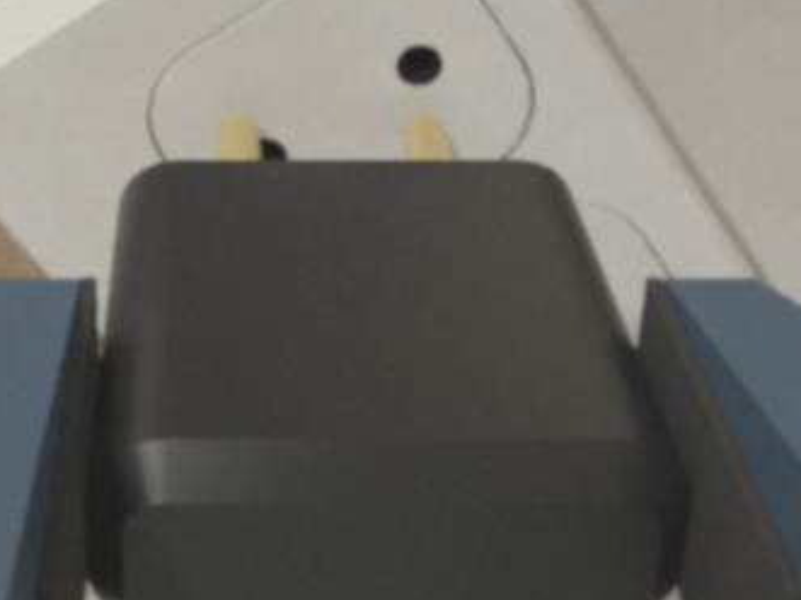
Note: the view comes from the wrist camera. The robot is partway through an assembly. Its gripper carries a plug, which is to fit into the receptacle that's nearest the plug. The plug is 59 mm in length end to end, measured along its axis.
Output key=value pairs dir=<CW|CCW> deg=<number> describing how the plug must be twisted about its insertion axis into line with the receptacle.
dir=CCW deg=35

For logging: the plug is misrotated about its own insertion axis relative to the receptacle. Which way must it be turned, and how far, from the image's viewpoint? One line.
counterclockwise 35 degrees

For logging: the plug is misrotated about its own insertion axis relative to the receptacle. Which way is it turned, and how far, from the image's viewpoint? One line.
clockwise 35 degrees

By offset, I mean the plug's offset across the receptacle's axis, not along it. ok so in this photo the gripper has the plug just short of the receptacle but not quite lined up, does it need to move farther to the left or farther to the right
farther to the right

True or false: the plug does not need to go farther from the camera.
True

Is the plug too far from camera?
Yes

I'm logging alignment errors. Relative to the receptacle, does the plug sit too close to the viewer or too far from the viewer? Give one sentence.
It sits too far from the viewer.
